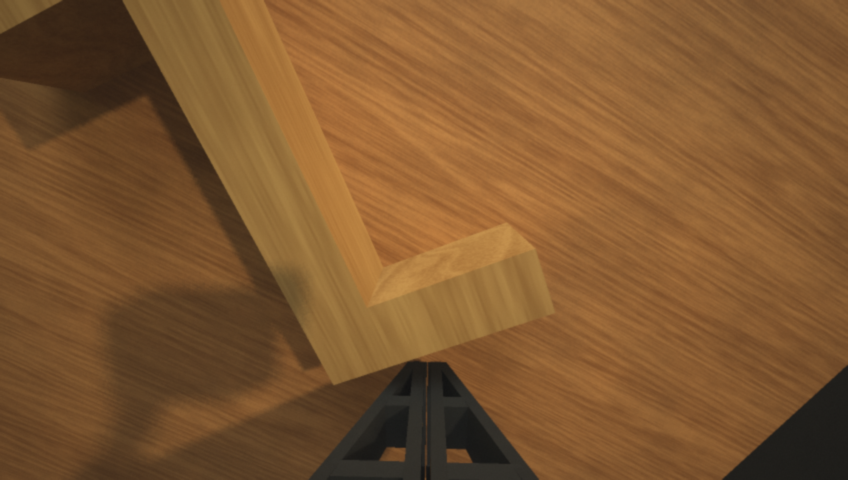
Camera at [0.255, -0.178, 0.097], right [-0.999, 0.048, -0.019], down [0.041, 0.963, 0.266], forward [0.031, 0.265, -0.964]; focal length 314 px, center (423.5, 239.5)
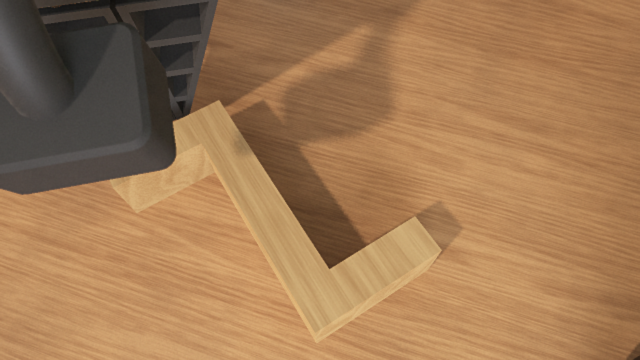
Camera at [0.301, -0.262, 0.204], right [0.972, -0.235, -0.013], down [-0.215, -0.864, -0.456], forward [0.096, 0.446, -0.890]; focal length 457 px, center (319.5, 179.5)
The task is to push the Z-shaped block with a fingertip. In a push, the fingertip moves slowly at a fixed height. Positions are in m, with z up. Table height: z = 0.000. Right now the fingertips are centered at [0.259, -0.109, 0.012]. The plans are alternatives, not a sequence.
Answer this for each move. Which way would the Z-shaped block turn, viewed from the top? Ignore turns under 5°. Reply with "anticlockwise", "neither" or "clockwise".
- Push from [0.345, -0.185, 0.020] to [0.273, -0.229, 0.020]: clockwise
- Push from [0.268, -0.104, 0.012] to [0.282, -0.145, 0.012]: neither
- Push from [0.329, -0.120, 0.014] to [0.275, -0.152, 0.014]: anticlockwise
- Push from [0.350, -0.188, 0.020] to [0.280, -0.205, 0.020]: clockwise
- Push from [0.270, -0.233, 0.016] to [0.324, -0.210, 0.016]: anticlockwise
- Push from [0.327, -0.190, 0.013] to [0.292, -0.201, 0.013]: clockwise
